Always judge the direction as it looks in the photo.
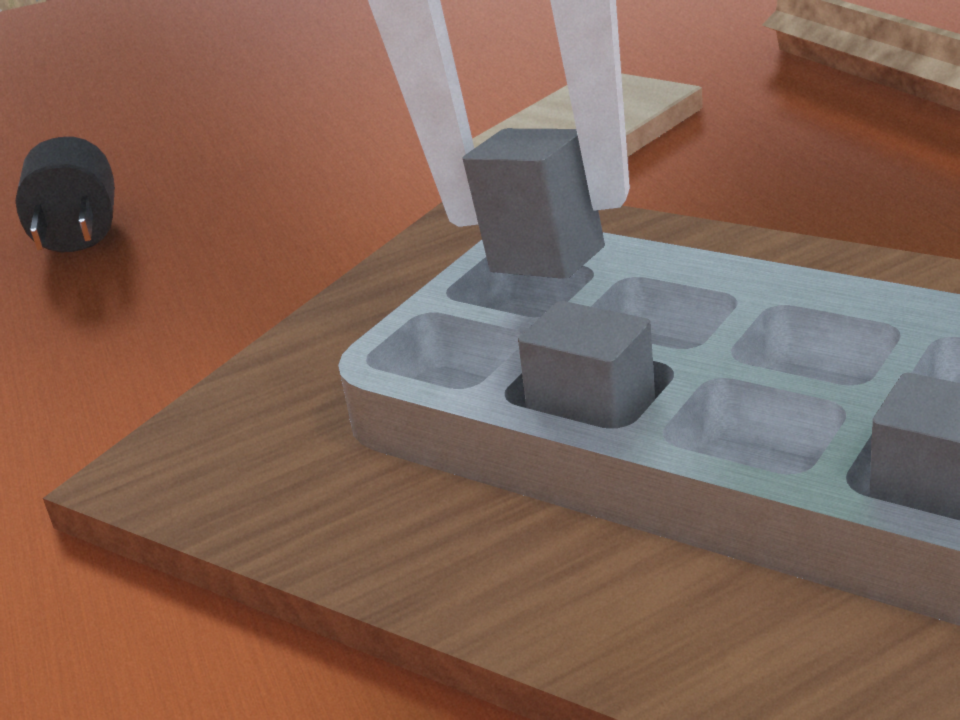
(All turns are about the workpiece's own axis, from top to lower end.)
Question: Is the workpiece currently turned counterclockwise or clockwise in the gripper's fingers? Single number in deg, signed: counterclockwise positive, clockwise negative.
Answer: -22

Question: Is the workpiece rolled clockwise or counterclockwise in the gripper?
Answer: clockwise
